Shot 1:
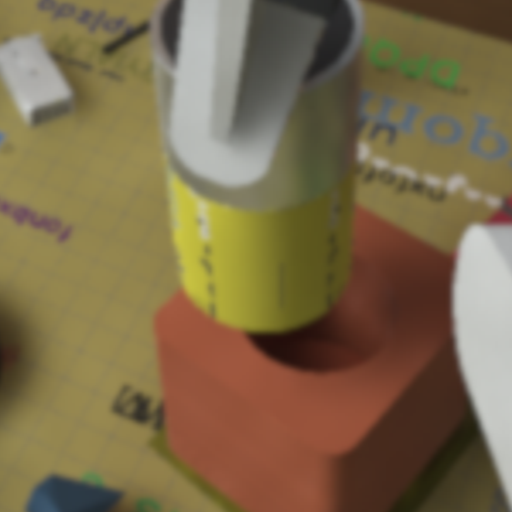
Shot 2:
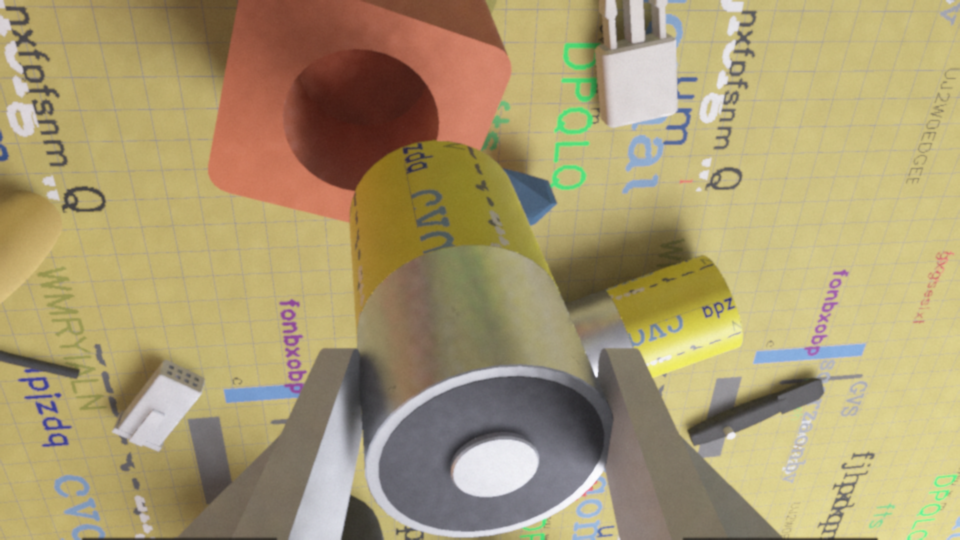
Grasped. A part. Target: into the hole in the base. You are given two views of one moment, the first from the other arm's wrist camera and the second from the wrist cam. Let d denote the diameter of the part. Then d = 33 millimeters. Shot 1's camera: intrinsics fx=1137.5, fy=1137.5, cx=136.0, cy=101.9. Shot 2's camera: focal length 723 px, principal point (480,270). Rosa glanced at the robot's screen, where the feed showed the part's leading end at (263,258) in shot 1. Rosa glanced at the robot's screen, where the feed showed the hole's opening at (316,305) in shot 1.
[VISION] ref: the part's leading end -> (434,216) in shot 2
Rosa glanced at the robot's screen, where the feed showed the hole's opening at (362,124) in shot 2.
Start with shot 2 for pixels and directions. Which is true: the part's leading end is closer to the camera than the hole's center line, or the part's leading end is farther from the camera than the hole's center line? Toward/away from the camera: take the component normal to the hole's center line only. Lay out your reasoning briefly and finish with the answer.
Shot 2: tip at (434,216), hole at (362,124)
Shot 1: tip at (263,258), hole at (316,305)
Let g be the gap along the axis, d the offset away from shot 2's camera, and s the offset to the right in shot 2
s ≈ 14.0 mm
In shot 2 it looks 16.7 mm out along the axis: 0.43 g + 0.9 d - 0.09 s = 16.7
In shot 1 it looks 8.4 mm out along the axis: 0.61 g + 0.22 d - 0.76 s = 8.4
Solving: g = 29.0 mm, d = 6.1 mm
So: Farther
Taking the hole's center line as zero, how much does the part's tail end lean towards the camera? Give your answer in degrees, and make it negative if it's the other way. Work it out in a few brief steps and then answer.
If it were straight, the part would be seen about 33° from end-on
It's seen about 32° from end-on
Its tail end leans 33 - 32 = 1° closer to the camera, so its tip points farther from the camera
So: 1
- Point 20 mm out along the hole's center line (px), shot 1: (317,244)
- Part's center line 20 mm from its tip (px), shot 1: (261,192)
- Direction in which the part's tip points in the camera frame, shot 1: [0.10, 0.70, 0.71]
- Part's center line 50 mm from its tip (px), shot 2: (478,399)
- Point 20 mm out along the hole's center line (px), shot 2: (360,168)
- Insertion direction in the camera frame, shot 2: [-0.11, -0.60, 0.80]
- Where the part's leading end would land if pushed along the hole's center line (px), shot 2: (426,149)
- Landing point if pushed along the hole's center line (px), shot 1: (265,348)
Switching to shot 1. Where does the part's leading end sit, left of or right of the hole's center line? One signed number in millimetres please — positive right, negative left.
-10.5
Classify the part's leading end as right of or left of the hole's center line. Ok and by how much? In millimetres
Left, 10.5 mm
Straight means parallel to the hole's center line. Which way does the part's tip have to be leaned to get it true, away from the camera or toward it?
Toward
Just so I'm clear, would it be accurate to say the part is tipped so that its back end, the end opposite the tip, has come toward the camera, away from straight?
Yes
